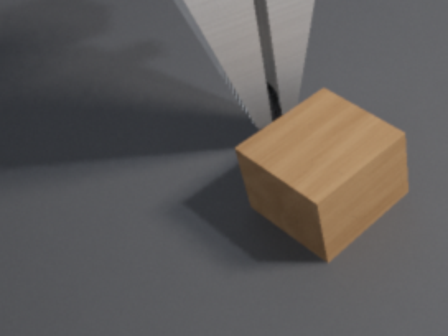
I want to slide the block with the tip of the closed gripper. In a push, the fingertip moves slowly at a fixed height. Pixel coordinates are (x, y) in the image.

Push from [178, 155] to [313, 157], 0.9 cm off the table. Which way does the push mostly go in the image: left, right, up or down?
right

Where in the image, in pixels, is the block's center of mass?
[325, 171]

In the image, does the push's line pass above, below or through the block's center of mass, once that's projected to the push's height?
Above it

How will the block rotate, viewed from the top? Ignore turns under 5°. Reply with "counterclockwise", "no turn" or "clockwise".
clockwise
